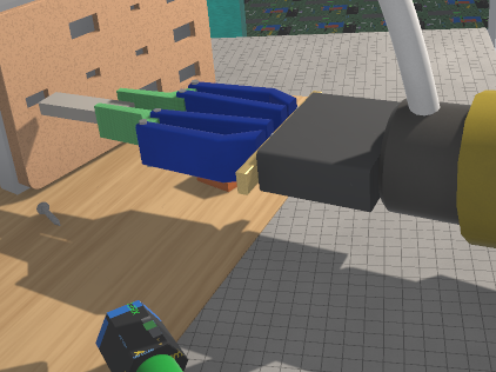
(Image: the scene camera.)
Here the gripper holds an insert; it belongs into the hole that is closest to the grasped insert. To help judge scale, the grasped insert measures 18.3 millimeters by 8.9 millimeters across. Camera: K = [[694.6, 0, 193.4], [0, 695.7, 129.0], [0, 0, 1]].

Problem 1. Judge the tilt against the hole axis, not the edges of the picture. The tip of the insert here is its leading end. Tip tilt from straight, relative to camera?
7.9° toward the camera.
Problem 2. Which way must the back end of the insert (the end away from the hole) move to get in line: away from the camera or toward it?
Toward it
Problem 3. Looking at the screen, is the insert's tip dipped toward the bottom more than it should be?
Yes
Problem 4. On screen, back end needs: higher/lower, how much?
Lower, 4.4°
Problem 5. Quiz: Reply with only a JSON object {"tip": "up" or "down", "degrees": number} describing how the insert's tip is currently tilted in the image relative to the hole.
{"tip": "down", "degrees": 4.4}
